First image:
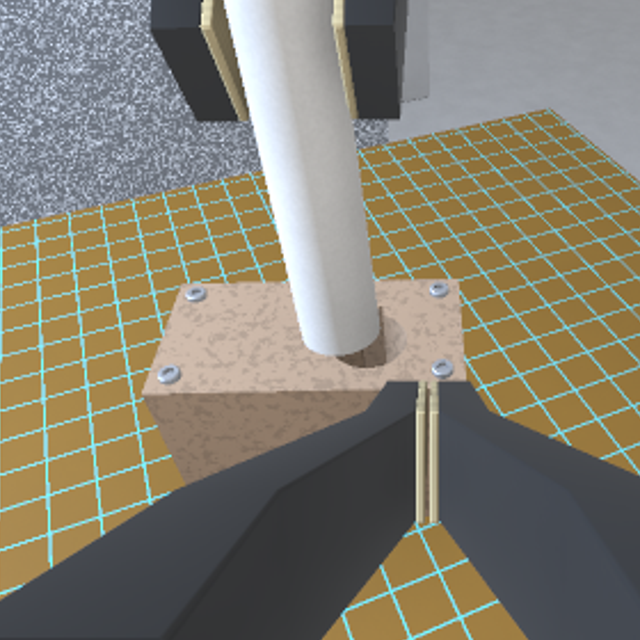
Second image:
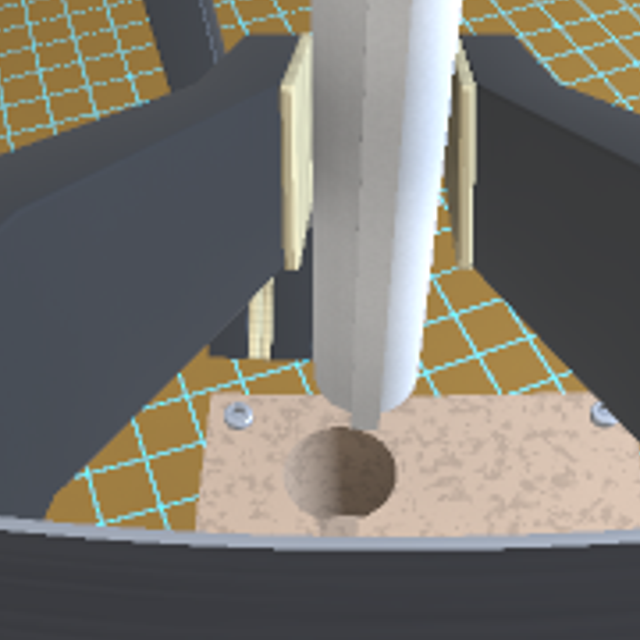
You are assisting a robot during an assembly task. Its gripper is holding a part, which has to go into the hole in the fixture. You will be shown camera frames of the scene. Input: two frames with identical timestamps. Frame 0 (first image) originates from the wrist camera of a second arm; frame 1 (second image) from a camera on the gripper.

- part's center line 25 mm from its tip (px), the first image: (323,232)
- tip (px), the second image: (365,370)
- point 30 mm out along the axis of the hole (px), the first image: (358,242)
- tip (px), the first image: (341,330)
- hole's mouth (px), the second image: (339,473)
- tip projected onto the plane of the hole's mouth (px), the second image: (366,417)
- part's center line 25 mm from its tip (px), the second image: (370,286)
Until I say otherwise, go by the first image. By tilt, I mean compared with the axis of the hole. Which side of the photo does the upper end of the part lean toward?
The left.
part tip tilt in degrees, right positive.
2
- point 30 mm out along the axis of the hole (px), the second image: (333,373)
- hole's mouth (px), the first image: (368,340)
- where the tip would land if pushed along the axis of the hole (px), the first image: (347,374)
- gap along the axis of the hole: 14.7 mm
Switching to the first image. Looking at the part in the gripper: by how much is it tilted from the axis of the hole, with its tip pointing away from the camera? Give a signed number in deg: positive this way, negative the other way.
-5
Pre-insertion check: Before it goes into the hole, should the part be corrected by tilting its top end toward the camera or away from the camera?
Its top end should be tilted 5° toward the camera.
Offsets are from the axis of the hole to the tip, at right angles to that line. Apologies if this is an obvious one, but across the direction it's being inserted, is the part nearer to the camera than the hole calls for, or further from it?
nearer
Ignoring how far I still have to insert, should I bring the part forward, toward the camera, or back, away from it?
I should bring it back.
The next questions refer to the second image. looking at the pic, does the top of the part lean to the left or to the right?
right
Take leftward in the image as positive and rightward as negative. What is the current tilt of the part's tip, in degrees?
2°
